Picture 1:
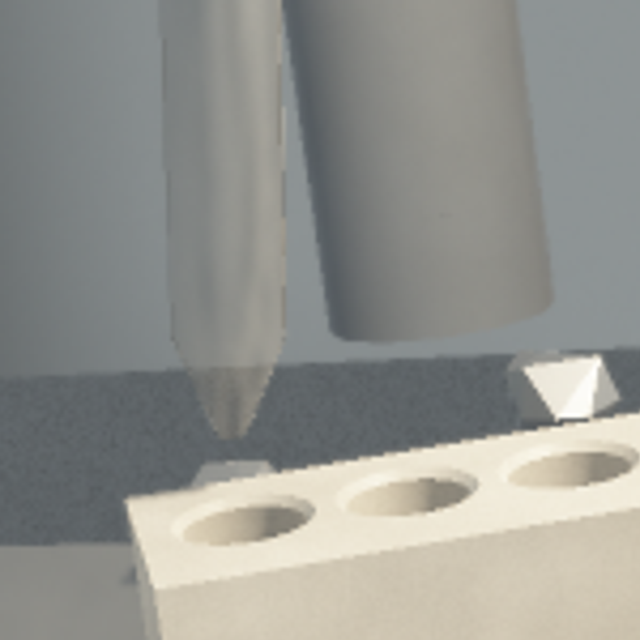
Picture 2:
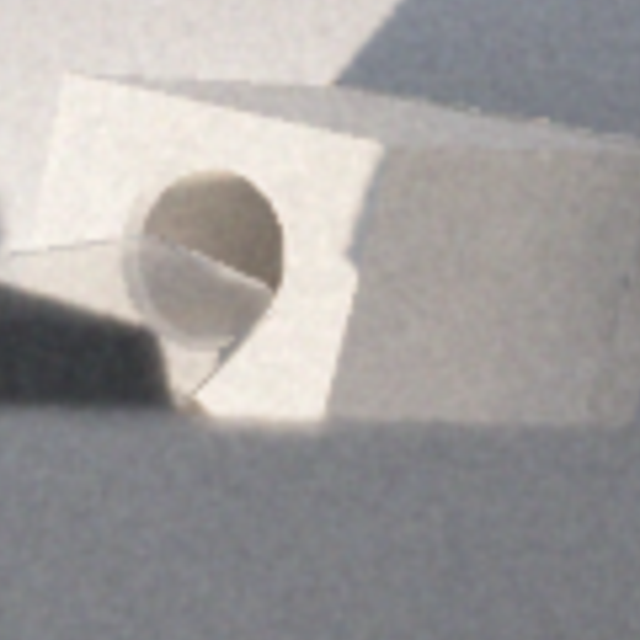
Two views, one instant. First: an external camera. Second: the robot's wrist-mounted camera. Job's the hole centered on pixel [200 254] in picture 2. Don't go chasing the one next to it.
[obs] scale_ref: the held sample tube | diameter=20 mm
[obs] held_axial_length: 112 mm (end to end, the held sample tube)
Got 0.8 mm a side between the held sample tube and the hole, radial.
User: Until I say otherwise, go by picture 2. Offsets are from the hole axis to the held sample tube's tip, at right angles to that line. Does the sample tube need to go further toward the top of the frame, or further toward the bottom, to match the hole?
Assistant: Further toward the top
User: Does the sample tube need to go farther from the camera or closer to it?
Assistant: Farther from the camera, by 15 mm.
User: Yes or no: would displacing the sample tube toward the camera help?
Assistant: No
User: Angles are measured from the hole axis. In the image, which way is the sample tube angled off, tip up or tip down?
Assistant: Tip up
